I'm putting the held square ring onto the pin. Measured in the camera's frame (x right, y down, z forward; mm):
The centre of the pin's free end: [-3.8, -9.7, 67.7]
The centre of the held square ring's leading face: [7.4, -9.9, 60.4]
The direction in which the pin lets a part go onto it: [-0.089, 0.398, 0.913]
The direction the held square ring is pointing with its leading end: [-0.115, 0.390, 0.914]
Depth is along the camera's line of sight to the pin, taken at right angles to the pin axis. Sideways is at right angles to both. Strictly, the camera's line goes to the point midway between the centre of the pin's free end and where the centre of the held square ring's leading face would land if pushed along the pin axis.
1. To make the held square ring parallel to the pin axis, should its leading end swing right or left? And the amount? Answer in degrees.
1.6° right
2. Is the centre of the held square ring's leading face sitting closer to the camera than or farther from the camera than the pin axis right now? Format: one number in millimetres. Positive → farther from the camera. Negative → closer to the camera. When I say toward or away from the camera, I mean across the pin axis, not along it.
-0.7
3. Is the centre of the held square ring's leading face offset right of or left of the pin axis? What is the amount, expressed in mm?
10.9 mm right
